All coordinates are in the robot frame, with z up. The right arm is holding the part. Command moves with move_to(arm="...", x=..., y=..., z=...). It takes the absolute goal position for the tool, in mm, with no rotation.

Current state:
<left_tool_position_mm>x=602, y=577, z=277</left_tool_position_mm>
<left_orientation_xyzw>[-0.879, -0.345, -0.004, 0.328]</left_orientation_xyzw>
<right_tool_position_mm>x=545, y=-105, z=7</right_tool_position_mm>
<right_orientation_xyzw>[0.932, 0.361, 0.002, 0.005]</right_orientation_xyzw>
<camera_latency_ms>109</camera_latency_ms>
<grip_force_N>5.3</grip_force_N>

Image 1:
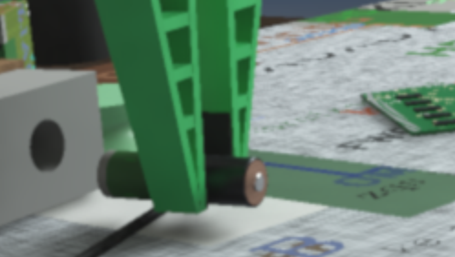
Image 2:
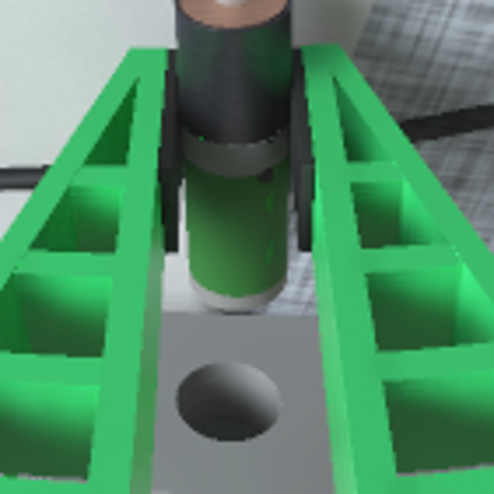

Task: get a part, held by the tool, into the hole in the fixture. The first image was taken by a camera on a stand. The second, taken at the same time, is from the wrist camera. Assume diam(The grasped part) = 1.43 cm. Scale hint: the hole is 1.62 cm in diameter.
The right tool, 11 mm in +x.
move_to(arm="right", x=556, y=-105, z=7)
